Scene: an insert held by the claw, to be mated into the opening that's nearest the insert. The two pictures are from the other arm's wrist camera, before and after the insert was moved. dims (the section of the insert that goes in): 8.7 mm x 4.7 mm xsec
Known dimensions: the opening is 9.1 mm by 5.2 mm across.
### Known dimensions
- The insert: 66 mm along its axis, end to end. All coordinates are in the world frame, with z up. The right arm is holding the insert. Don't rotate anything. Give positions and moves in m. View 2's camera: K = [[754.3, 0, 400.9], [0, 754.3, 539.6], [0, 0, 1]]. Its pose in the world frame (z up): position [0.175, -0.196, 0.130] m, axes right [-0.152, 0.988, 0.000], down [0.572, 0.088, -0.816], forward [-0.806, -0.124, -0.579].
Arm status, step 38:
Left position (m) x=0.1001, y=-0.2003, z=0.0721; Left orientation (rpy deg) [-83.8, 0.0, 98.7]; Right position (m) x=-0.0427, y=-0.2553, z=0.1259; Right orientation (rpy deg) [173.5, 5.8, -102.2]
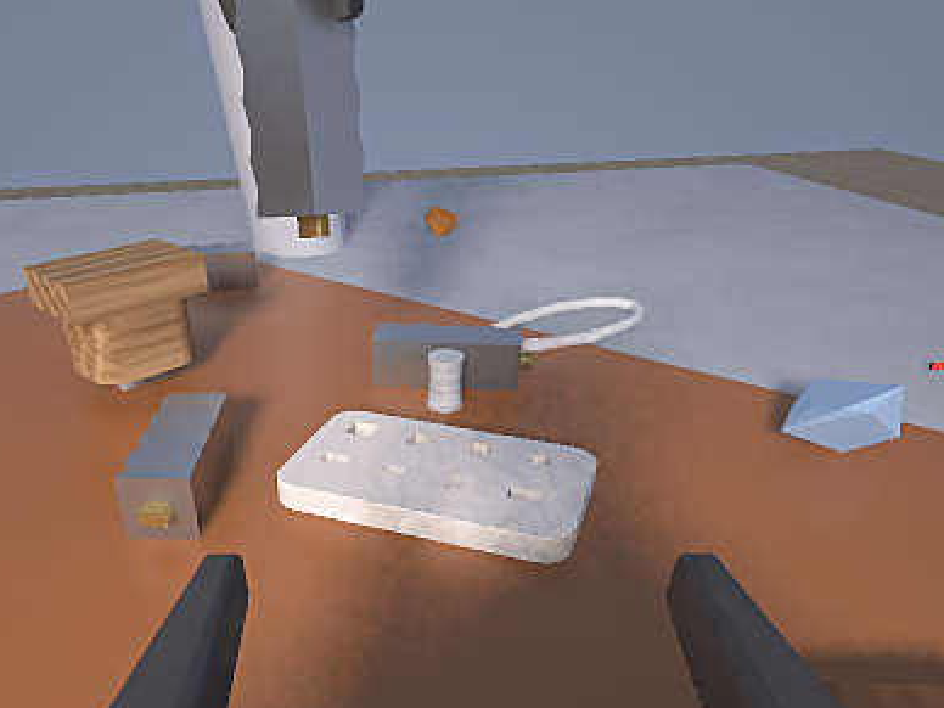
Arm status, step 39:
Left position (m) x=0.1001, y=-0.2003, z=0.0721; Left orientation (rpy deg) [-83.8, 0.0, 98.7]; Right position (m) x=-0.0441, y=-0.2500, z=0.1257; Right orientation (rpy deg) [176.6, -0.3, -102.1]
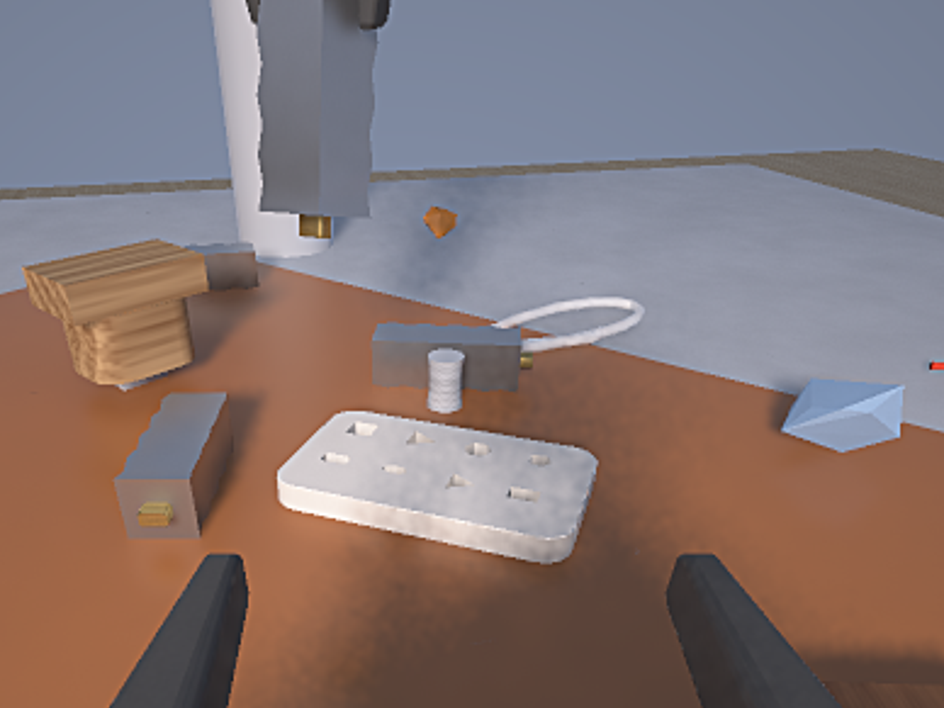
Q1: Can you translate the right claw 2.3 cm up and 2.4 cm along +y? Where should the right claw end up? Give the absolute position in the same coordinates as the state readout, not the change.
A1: x=-0.0441, y=-0.2260, z=0.1487
